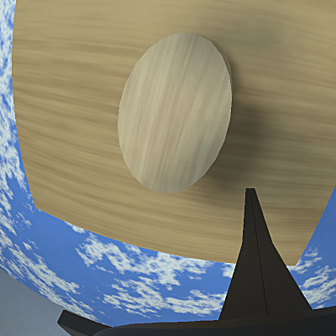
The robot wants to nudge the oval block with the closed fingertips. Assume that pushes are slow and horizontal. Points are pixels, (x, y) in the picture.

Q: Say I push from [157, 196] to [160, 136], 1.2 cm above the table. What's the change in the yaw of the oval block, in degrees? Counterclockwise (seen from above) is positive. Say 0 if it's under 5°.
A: -6

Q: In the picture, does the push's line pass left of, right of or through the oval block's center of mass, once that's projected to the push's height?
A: Left of it

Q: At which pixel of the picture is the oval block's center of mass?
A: [178, 110]
